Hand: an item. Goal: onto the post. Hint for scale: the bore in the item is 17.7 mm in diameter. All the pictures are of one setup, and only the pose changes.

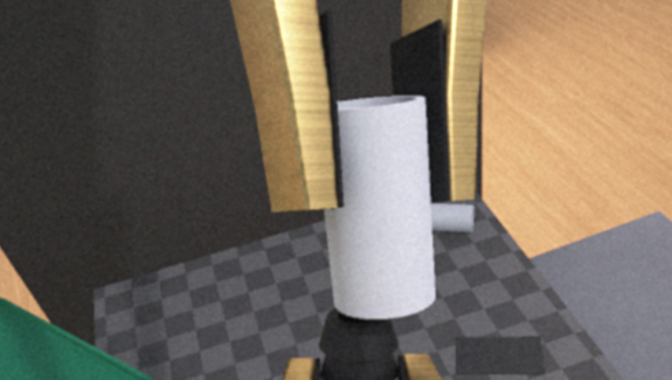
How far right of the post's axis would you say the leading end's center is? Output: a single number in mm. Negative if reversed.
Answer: 5.6

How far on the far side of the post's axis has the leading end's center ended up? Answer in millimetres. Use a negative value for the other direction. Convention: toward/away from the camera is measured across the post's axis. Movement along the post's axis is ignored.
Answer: -2.8
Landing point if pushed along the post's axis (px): [384, 320]

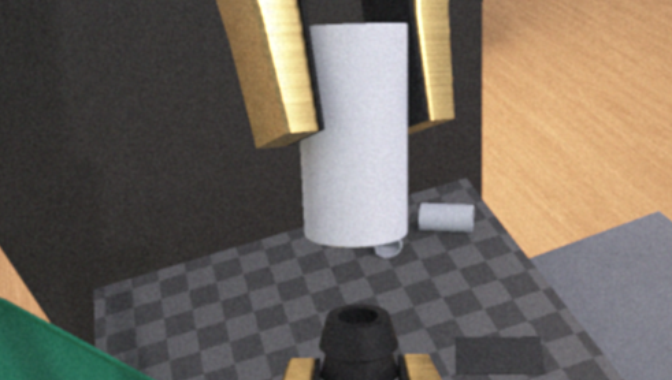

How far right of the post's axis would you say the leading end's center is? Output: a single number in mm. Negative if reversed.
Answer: 0.0

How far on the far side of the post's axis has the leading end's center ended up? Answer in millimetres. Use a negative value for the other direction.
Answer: 0.0
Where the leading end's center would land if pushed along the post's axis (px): [358, 315]

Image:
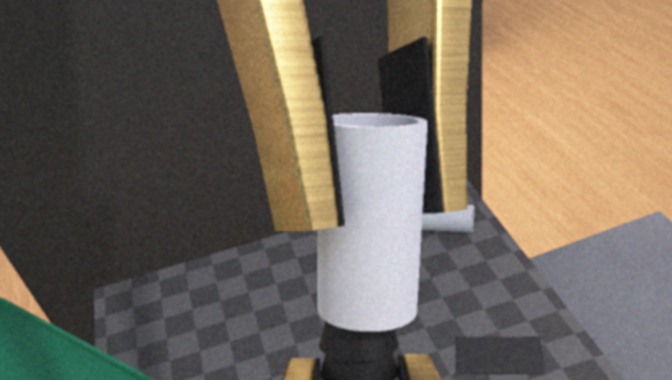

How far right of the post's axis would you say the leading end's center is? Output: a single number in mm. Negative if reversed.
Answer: 1.9

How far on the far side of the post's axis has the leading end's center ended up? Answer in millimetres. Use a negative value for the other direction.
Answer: -0.5
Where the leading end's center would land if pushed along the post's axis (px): [367, 316]

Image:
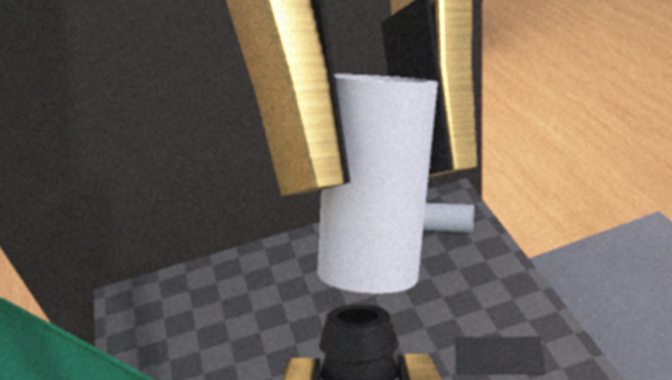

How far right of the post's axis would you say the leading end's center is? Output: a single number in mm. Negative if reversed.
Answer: 2.2

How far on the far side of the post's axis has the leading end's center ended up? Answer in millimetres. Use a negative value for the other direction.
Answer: 0.0
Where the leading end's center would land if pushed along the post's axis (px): [368, 315]

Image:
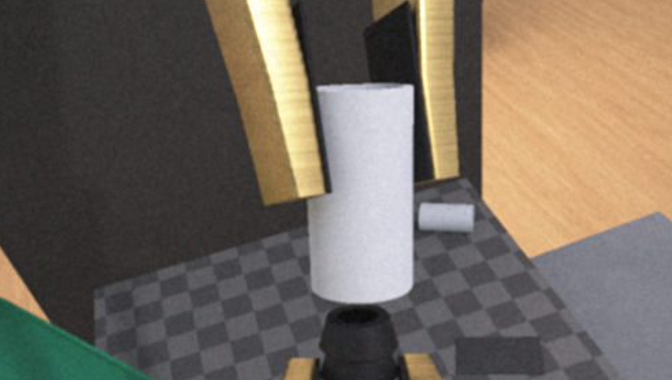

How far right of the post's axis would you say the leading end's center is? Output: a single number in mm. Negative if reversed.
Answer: 1.0

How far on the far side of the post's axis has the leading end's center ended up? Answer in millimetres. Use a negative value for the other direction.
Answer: -1.5
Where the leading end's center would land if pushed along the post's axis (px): [362, 318]

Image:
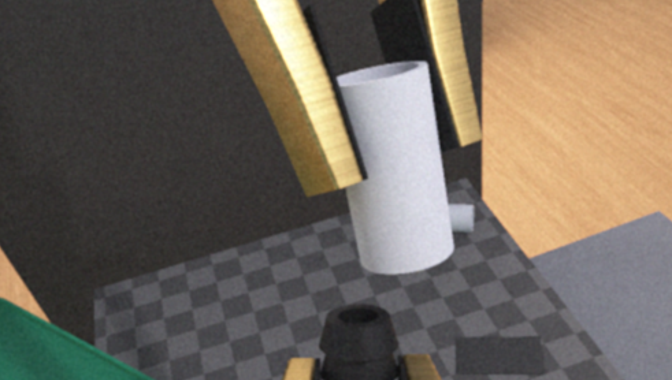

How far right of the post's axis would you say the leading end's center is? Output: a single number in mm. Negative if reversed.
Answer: 10.8

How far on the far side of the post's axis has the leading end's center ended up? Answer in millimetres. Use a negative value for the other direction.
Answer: 11.2
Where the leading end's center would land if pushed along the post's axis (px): [407, 296]

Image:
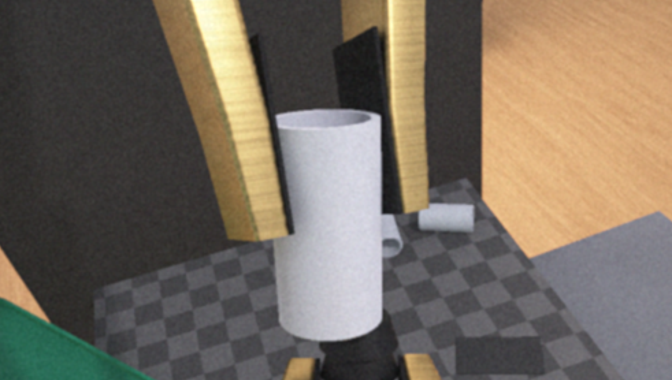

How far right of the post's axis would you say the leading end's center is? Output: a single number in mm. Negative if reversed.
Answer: -5.6

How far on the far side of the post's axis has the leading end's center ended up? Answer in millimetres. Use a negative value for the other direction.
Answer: -6.5
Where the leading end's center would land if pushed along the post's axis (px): [331, 328]
